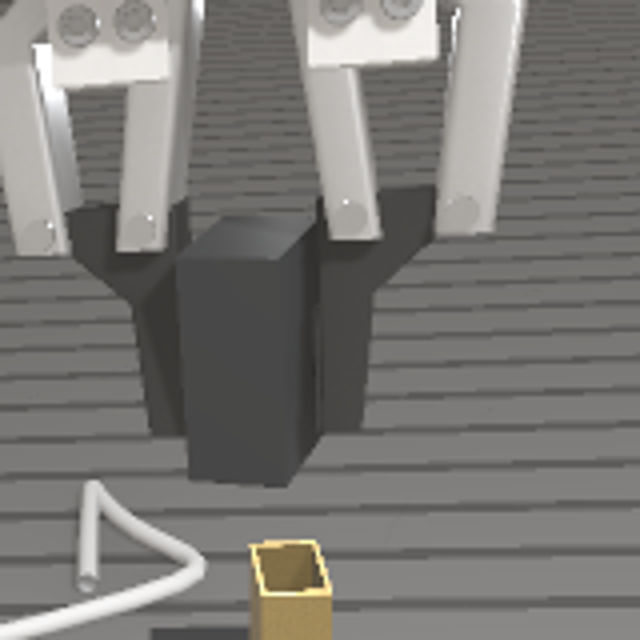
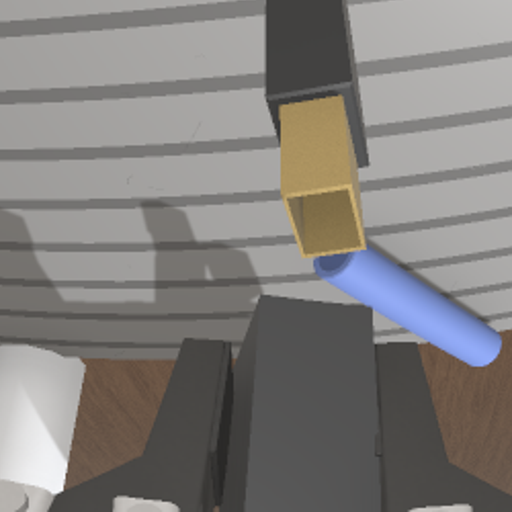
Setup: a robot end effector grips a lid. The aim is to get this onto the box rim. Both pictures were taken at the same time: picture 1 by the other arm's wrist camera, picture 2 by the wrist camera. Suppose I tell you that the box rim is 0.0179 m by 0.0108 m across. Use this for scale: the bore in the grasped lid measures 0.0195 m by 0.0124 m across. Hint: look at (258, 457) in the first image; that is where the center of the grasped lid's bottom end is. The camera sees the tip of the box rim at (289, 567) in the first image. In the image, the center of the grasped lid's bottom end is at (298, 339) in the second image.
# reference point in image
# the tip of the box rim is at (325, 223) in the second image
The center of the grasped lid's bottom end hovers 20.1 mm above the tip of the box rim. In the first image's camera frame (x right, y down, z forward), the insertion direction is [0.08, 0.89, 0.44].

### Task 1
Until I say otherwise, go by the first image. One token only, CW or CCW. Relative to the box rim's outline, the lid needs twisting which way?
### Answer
CCW

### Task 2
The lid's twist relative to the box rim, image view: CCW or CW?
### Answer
CW

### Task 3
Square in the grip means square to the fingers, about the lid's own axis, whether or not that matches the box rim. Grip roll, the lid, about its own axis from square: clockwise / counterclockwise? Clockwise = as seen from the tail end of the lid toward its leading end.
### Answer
Clockwise

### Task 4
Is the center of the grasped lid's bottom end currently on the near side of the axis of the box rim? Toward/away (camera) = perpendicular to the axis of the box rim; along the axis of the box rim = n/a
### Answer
Yes

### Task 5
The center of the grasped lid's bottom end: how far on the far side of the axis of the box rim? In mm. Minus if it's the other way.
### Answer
-1.6

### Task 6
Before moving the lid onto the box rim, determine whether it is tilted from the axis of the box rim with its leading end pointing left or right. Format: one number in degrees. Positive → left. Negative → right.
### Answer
-1.8

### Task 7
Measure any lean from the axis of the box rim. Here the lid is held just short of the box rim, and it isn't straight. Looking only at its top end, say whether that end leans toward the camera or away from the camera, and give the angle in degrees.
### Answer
Away from the camera, 2.1°

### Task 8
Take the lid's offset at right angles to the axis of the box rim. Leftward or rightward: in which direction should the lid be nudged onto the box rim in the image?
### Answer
Rightward

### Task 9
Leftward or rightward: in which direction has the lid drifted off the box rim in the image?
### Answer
Leftward

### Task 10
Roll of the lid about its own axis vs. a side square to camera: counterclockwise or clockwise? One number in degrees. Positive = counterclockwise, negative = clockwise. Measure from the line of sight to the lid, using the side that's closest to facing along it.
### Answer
-17.5
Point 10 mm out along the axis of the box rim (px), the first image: (290, 511)
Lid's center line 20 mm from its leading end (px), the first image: (253, 333)
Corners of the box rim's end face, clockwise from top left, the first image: (249, 543), (315, 540), (332, 592), (262, 596)
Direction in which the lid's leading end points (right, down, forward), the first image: [0.10, 0.91, 0.40]
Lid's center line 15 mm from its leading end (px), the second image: (295, 431)
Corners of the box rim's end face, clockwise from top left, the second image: (280, 194), (351, 183), (366, 249), (302, 258)
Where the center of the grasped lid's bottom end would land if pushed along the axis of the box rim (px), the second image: (296, 231)
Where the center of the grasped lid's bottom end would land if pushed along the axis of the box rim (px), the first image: (259, 572)

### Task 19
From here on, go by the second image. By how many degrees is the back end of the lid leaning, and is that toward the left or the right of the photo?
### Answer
1.9°, toward the left.

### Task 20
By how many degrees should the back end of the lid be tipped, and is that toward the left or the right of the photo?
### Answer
1.9°, toward the right.
